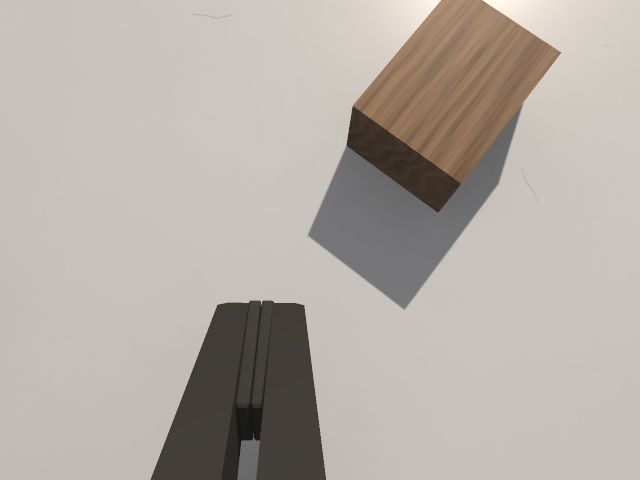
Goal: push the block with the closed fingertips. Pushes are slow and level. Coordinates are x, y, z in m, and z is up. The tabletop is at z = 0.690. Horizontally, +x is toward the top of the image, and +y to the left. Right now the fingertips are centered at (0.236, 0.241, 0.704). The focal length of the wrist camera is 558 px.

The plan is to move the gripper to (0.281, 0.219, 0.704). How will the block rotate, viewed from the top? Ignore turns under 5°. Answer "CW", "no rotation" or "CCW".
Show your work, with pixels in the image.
The push goes from (262, 317) to (369, 117).
In the image, it goes mostly up.
The center of mass is at (446, 102). Projected to the push's height, it's at (449, 96).
The push's line passes left of the center of mass.
Pushing up, left of the center of mass, turns it clockwise.
Answer: CW
